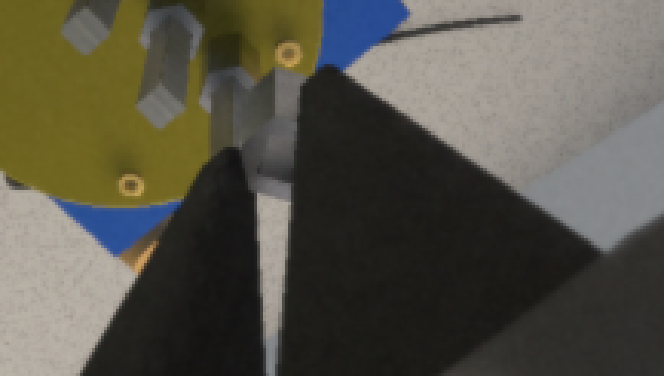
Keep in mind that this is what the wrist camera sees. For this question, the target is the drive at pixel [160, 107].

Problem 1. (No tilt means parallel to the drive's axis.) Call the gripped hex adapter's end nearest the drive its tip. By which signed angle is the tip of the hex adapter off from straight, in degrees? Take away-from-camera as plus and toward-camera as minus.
+3°
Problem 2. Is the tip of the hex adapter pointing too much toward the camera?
No
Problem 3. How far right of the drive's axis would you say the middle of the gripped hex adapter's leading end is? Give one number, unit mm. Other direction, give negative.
21.1
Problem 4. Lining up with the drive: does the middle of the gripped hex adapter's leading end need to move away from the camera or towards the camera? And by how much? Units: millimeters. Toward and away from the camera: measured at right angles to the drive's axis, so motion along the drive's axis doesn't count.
away, 3.1 mm
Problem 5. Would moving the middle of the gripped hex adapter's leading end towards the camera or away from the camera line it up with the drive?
away
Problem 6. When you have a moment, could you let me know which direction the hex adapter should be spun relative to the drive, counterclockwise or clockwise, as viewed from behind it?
Clockwise
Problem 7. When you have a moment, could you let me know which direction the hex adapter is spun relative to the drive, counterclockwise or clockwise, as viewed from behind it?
Counterclockwise
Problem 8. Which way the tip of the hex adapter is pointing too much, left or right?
It points too much to the right.
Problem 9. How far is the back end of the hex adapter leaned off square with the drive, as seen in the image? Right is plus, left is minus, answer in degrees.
-3°
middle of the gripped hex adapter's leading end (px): (284, 105)
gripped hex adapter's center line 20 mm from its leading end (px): (284, 150)
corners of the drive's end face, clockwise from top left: (134, 105), (160, 83), (186, 108), (159, 130)
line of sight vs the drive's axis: 23°
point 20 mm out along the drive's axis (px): (153, 156)
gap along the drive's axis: 6.5 mm
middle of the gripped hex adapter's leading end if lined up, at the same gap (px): (158, 122)
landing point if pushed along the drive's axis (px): (282, 91)
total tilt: 4°
